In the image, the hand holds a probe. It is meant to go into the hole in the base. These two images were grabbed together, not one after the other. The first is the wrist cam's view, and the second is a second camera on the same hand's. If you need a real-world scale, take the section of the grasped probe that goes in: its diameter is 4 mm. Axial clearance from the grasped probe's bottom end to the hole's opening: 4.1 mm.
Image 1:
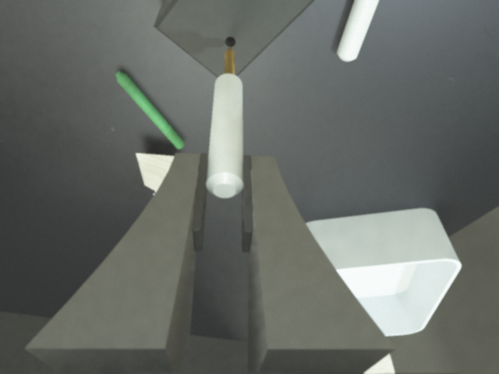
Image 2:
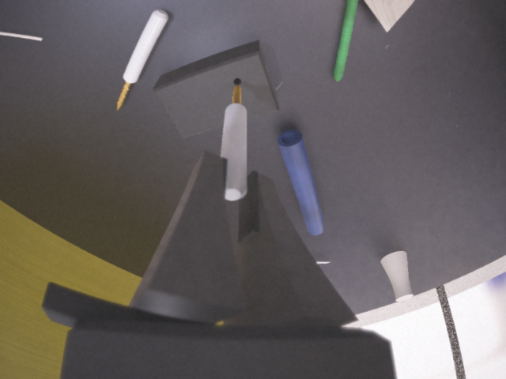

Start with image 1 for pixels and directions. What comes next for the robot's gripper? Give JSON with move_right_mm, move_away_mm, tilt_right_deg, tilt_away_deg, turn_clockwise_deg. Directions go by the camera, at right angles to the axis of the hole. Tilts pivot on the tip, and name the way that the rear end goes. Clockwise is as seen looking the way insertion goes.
{"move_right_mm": 0.0, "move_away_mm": -0.3, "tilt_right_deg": 0, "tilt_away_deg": 0, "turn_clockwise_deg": 0}
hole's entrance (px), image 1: (230, 42)
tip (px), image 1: (230, 47)
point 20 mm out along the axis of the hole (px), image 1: (229, 65)
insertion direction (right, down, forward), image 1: [-0.02, -0.75, 0.66]
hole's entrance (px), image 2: (237, 81)
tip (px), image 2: (237, 84)
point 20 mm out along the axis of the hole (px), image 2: (236, 98)
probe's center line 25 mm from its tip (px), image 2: (236, 107)
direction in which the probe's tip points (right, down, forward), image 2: [-0.02, -0.75, 0.66]
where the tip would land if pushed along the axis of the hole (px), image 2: (237, 81)
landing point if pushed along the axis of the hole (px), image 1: (230, 42)
